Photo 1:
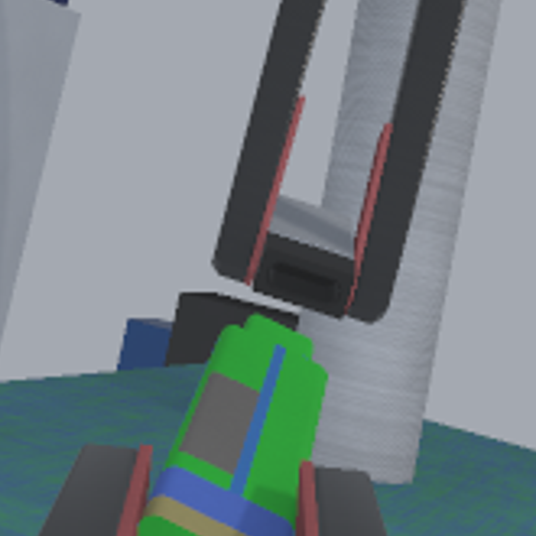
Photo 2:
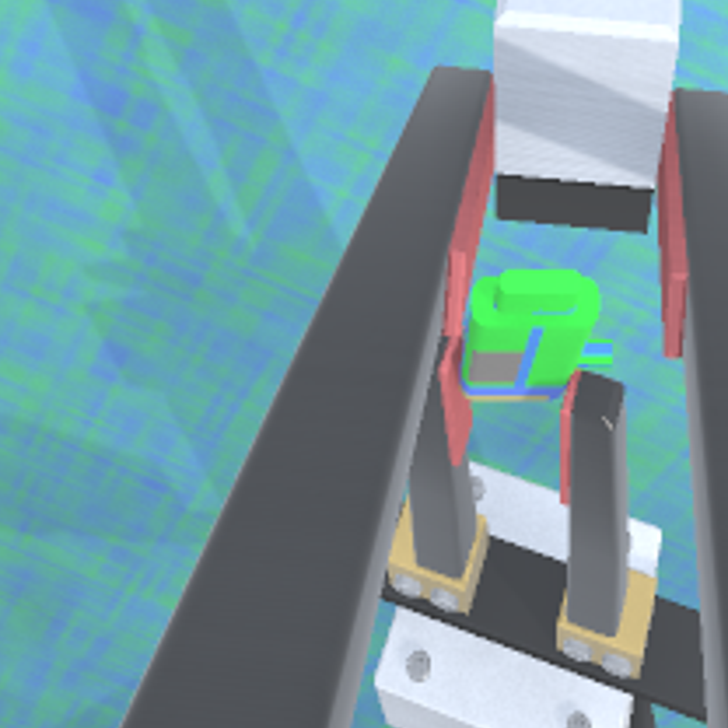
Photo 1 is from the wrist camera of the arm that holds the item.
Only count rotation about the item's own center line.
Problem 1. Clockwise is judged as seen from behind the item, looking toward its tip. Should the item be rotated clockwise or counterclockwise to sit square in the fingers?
Counterclockwise

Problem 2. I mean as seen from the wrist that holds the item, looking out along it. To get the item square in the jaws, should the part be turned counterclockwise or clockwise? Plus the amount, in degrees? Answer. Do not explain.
18° counterclockwise
